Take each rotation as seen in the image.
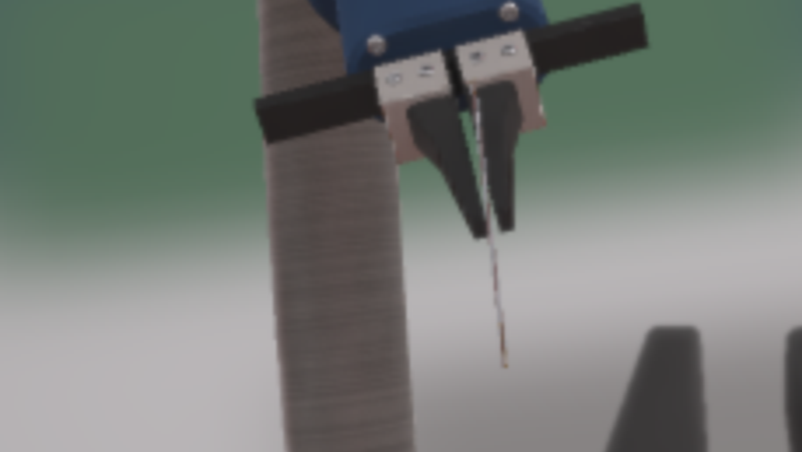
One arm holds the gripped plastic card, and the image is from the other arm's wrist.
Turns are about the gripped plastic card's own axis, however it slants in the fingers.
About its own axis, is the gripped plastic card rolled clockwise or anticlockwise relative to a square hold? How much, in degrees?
8° clockwise
